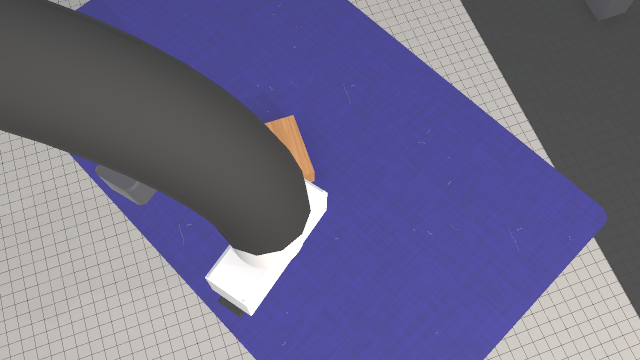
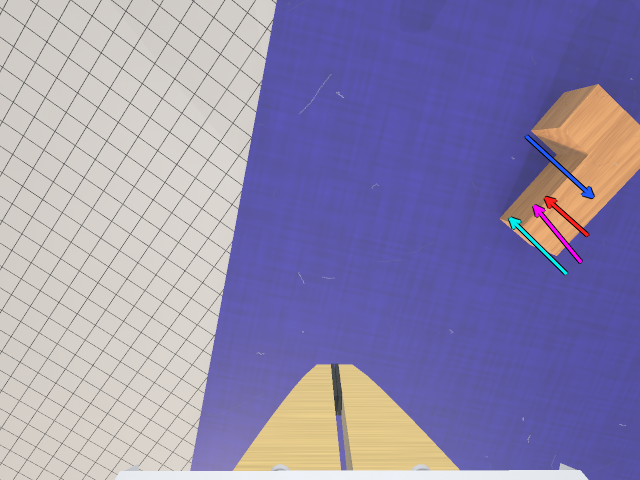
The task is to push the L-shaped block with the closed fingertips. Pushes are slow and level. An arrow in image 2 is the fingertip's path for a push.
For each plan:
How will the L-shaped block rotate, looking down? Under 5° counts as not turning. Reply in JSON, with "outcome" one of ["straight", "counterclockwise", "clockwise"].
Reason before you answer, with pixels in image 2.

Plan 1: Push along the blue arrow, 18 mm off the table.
Center of mass: (574, 171)
Path: (526, 136) to (592, 196)
Looking along the push, its line passes 5 mm right of the center of mass.
Pushing on the right turns it counterclockwise.
Answer: {"outcome": "counterclockwise"}
